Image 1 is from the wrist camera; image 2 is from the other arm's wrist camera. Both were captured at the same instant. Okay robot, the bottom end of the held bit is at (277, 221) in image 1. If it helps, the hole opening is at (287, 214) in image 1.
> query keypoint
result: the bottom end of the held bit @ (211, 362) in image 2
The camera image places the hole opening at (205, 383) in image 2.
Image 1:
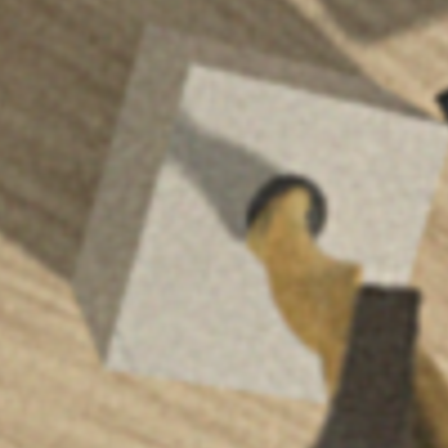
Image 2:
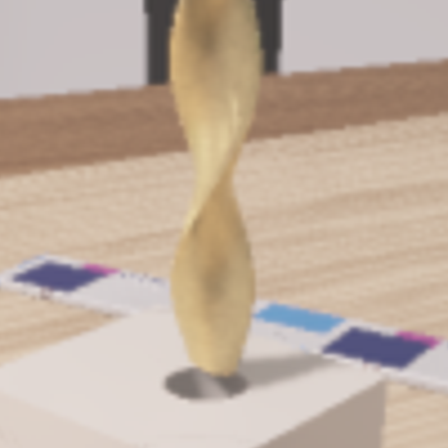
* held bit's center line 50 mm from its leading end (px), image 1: (405, 421)
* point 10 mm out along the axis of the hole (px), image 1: (312, 240)
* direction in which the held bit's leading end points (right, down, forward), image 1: [-0.31, -0.19, 0.93]
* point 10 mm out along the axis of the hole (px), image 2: (207, 299)
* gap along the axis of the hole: 2 mm
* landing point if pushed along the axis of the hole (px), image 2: (211, 377)
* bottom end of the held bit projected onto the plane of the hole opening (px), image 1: (272, 216)
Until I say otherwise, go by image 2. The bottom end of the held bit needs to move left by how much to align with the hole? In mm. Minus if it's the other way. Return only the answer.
1
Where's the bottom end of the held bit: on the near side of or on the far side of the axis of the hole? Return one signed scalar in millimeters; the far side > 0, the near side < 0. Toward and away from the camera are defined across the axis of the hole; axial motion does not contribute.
2
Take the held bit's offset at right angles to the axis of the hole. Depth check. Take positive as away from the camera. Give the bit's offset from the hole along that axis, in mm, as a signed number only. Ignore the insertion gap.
+2
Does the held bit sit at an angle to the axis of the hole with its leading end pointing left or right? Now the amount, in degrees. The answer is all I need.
0 deg
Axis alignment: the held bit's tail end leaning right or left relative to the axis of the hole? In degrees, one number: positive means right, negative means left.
0
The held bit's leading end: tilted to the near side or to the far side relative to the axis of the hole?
near side
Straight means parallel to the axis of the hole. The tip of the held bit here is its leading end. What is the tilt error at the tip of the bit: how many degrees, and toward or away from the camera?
4° toward the camera
